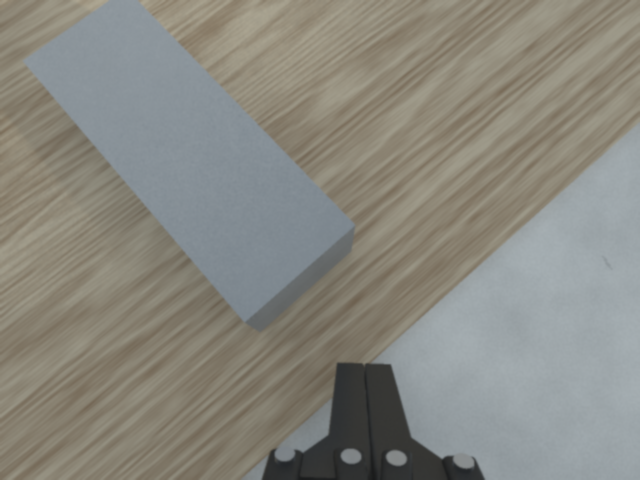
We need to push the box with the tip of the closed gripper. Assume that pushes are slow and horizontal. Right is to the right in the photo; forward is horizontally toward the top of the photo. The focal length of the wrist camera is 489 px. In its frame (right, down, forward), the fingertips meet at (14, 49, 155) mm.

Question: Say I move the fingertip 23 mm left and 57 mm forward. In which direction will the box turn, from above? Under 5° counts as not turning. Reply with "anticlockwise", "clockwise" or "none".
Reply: anticlockwise
